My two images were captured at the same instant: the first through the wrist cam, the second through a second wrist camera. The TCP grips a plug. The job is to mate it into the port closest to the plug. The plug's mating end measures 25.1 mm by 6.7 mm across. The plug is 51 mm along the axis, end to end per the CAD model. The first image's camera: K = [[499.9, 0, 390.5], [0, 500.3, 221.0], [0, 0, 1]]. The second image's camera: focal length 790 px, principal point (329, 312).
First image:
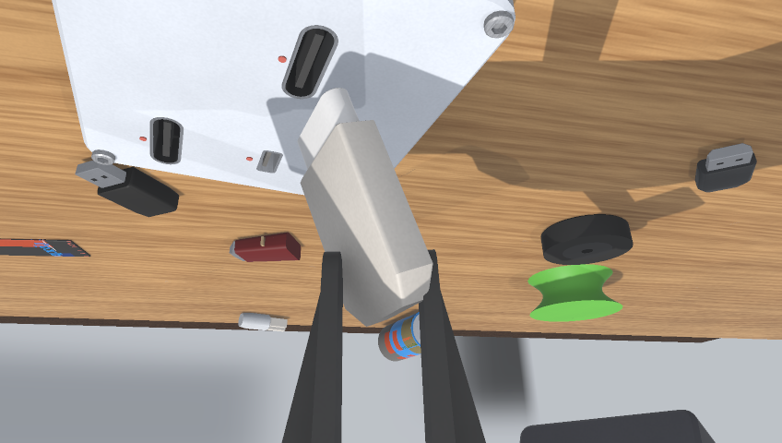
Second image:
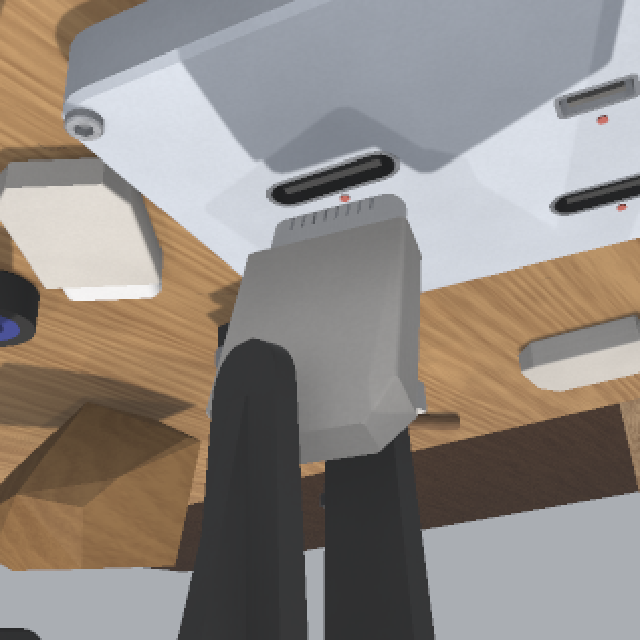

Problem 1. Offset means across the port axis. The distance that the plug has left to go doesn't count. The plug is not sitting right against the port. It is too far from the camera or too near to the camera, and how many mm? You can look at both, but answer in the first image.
Too far from the camera, by 3.7 mm.
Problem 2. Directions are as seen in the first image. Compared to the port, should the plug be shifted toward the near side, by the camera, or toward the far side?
Toward the near side, 3.7 mm.
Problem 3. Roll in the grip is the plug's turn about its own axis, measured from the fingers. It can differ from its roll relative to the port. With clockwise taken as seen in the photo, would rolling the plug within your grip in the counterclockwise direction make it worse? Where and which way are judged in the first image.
No
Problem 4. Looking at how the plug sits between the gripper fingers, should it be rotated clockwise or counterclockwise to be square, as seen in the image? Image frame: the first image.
Counterclockwise
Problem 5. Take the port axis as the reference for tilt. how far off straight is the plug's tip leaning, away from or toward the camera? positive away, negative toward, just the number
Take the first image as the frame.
-6°
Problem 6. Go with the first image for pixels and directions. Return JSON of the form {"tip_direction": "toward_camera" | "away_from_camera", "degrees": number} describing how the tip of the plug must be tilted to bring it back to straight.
{"tip_direction": "away_from_camera", "degrees": 6}
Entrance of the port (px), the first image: (308, 65)
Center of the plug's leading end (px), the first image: (320, 117)
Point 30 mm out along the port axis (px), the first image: (301, 171)
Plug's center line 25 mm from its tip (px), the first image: (355, 209)
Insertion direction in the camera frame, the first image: [-0.02, -0.91, 0.41]
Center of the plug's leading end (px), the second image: (339, 220)
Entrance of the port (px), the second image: (331, 180)
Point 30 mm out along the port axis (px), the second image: (341, 320)
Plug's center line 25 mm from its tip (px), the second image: (324, 316)
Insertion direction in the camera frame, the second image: [-0.05, -0.90, 0.44]
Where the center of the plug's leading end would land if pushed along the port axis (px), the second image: (335, 164)
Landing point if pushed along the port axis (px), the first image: (322, 76)
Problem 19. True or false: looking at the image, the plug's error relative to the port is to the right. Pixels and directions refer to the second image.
True
